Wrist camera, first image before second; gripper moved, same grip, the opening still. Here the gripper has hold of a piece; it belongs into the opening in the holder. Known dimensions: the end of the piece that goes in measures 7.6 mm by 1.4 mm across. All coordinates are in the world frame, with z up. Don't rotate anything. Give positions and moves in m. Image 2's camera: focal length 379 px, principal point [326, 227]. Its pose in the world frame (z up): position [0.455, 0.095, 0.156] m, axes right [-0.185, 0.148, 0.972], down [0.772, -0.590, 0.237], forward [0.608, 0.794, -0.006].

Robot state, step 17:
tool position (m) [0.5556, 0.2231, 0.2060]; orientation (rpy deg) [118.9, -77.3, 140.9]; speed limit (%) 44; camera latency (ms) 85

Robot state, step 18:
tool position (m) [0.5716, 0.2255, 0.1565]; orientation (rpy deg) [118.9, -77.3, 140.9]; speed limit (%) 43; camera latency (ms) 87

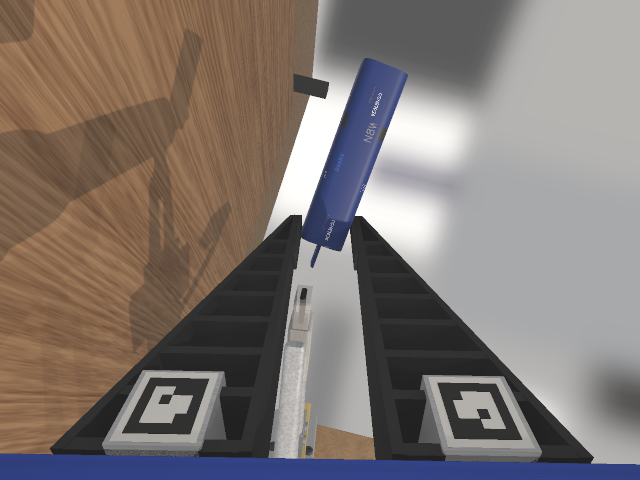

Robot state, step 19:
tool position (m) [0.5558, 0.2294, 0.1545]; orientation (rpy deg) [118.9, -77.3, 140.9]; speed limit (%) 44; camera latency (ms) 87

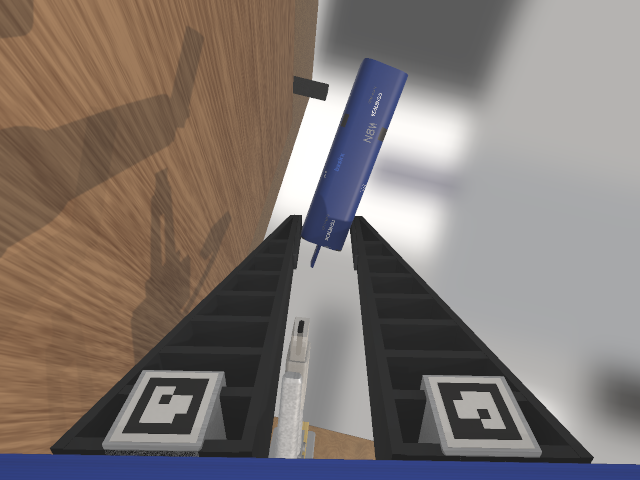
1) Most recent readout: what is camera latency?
87 ms

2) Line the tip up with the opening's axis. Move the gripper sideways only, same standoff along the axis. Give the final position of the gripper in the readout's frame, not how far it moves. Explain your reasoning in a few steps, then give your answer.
Now at [0.5558, 0.2294, 0.1545]
Move by [-0.0041, -0.0168, -0.0006]
x: 0.5558 - 0.0041 = 0.5517
y: 0.2294 - 0.0168 = 0.2126
z: 0.1545 - 0.0006 = 0.1539
=> [0.5517, 0.2126, 0.1539]
